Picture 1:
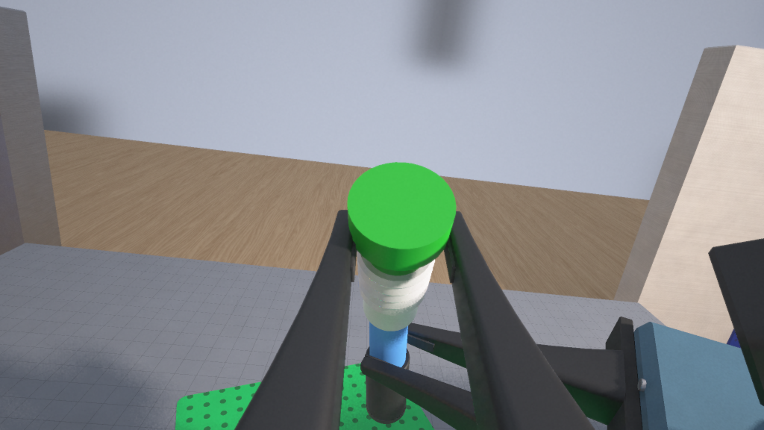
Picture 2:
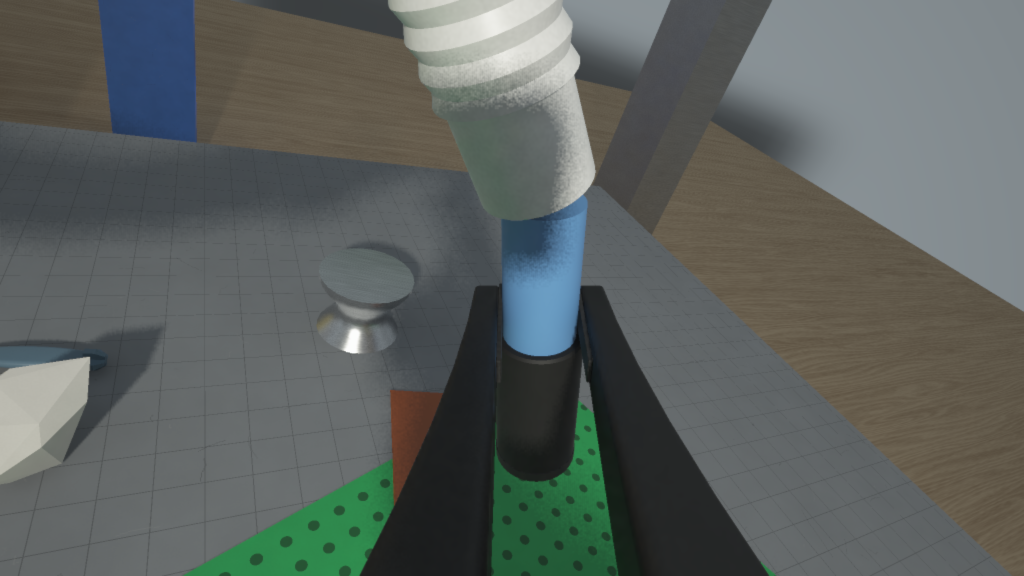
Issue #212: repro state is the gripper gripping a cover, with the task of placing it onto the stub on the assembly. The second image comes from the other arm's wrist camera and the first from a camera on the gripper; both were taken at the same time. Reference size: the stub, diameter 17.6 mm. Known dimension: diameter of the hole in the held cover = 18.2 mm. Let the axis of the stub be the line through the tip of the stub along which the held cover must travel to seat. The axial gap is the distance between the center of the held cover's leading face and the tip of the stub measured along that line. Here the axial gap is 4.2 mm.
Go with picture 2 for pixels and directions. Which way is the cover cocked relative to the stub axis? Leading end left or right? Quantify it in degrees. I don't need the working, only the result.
16.5° right
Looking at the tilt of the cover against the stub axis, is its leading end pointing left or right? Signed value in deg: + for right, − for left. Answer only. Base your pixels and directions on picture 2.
16.5
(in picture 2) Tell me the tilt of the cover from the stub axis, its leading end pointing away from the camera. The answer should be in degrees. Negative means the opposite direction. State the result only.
9.7
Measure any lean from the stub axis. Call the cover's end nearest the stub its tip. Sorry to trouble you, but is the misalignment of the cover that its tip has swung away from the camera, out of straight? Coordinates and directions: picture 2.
Yes
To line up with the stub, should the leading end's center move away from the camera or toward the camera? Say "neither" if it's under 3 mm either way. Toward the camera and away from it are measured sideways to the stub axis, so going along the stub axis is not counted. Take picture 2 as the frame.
neither
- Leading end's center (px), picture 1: (390, 304)
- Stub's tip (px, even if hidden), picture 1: (389, 308)
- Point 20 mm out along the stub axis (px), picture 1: (390, 274)
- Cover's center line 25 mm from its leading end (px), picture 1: (393, 278)
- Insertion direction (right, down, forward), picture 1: [-0.01, 0.82, 0.58]
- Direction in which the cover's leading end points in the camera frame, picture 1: [-0.03, 0.58, 0.81]
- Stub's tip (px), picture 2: (544, 200)
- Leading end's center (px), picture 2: (537, 183)
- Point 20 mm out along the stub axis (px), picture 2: (547, 100)
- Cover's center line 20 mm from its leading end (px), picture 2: (506, 88)
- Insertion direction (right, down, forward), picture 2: [0.00, 0.82, 0.57]
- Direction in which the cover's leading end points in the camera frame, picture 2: [0.29, 0.70, 0.66]
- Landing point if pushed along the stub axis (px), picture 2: (536, 203)
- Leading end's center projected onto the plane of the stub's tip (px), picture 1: (390, 311)
